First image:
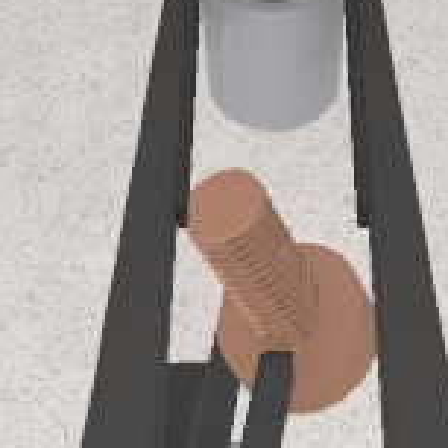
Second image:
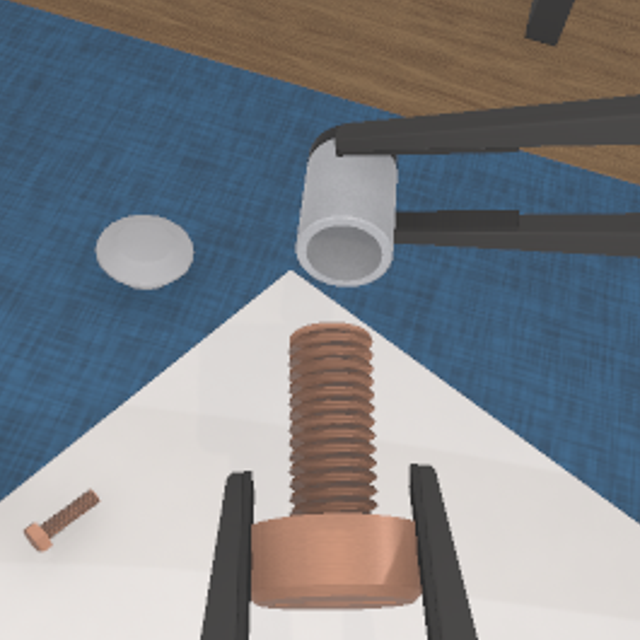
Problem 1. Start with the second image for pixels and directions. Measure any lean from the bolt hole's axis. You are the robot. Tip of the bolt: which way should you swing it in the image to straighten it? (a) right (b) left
a
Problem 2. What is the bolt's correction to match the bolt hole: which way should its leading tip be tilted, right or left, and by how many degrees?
Right, 6 degrees
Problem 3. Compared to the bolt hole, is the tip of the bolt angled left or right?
Left.
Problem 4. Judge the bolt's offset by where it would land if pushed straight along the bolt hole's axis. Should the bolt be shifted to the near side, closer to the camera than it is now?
No
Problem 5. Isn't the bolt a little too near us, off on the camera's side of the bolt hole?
Yes
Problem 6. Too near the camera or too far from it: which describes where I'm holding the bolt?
Too near the camera.
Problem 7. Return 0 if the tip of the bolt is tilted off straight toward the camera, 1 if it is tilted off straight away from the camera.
0
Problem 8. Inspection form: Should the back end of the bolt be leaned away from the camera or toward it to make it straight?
The back end should be leaned 18° toward the camera.
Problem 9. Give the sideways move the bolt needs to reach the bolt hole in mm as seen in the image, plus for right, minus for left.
+1.1 mm
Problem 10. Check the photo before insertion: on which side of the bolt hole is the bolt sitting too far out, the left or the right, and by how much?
The left, 1.1 mm
